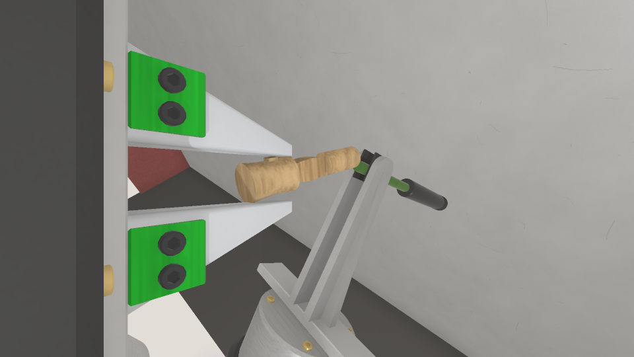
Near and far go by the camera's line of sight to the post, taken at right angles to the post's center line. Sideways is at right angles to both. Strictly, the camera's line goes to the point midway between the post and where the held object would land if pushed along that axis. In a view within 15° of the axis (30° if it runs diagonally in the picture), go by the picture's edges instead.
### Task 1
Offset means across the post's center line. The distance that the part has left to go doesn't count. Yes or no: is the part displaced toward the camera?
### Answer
No

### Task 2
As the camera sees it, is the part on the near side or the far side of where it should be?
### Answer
the far side

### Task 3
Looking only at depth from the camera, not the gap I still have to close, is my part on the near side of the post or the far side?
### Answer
It's on the far side.

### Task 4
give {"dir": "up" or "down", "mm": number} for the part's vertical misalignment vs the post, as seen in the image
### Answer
{"dir": "up", "mm": 2.8}

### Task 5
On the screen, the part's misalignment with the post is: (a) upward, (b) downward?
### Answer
(a) upward

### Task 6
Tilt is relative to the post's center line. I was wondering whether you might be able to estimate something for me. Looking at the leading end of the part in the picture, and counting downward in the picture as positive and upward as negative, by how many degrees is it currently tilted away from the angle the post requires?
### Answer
-25°

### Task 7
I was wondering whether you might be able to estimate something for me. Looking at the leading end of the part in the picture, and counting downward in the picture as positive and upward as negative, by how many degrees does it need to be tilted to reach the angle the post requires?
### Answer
+25°

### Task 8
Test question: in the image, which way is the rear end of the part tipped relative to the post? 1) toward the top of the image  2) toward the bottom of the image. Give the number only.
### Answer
2
